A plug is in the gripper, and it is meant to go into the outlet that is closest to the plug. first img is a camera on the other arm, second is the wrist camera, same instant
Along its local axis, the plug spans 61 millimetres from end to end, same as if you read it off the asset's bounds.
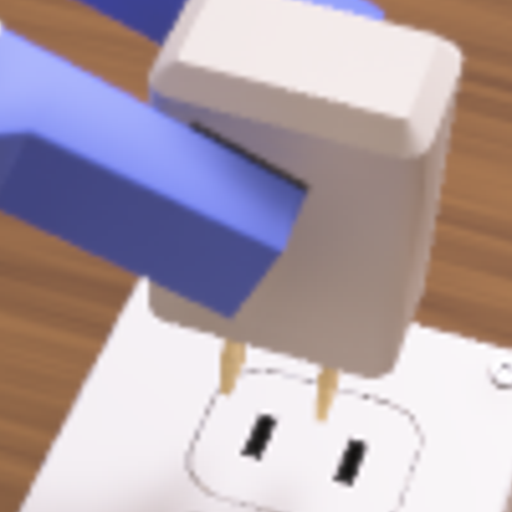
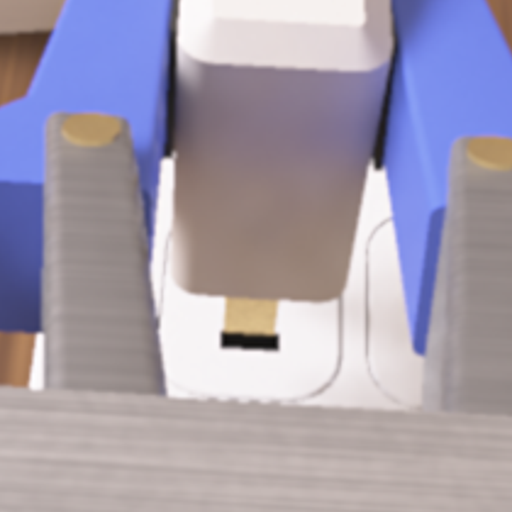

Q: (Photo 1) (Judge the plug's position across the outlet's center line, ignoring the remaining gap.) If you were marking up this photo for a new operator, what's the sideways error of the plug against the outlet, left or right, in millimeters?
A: Left, 4 mm

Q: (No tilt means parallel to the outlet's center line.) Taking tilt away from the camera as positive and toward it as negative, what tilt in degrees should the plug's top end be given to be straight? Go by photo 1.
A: +2°

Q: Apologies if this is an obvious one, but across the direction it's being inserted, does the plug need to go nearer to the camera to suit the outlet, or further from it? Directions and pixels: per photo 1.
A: nearer
